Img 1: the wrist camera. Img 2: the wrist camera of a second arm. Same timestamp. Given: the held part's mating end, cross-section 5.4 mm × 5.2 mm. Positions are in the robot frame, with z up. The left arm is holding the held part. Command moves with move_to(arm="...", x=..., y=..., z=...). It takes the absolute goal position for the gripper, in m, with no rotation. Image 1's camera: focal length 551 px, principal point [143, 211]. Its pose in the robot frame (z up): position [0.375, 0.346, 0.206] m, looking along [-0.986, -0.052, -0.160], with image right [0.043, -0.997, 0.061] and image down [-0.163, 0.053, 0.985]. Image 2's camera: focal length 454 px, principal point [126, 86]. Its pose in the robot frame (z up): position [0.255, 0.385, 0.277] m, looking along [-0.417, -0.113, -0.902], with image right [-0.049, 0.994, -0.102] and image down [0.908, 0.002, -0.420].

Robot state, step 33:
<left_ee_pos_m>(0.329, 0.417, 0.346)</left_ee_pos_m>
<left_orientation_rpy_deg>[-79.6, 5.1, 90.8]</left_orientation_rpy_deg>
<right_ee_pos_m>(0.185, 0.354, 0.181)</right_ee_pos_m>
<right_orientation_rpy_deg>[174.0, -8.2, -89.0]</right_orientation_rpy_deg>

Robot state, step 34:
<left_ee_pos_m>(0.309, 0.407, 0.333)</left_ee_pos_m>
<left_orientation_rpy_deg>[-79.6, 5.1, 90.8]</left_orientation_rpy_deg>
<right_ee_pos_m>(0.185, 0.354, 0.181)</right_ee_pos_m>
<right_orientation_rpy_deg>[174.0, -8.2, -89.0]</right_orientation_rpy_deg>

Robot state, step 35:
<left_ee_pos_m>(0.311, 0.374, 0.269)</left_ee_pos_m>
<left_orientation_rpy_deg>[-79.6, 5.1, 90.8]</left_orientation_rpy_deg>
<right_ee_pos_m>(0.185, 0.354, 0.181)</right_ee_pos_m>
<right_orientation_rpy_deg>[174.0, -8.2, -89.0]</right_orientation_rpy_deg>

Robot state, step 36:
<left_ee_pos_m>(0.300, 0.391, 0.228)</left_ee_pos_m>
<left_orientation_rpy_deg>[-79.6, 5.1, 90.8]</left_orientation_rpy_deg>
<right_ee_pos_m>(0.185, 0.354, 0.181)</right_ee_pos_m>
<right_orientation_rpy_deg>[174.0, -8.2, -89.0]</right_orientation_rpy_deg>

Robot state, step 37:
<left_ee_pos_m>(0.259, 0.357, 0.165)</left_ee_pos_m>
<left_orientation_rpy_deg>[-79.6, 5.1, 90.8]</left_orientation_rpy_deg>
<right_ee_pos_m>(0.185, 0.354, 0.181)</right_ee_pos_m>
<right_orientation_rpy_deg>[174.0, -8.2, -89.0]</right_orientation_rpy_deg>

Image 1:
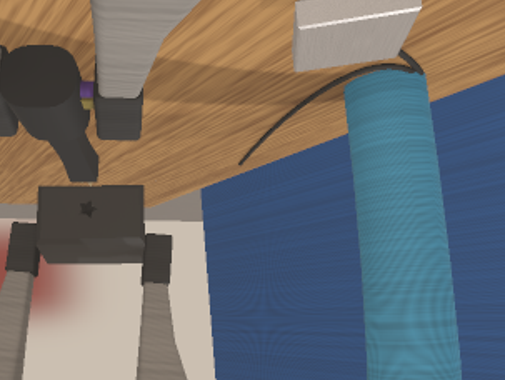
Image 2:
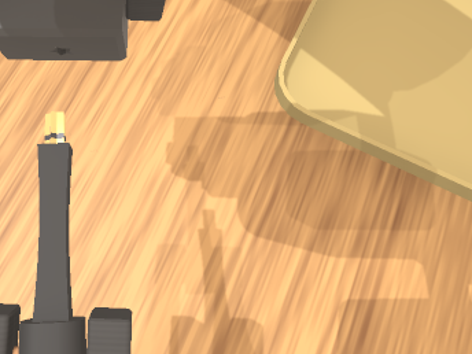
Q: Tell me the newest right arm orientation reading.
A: [174.0, -8.2, -89.0]
